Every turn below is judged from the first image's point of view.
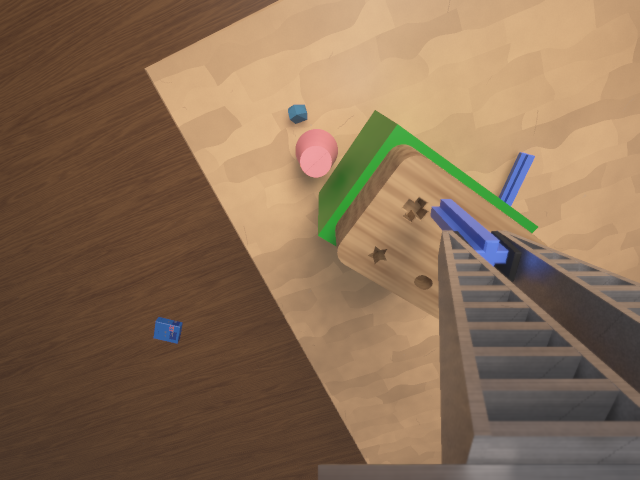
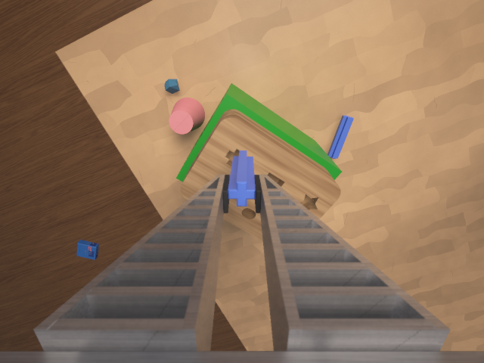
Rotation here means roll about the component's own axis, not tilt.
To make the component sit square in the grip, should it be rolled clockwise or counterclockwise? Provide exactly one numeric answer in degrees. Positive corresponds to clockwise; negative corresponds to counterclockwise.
0
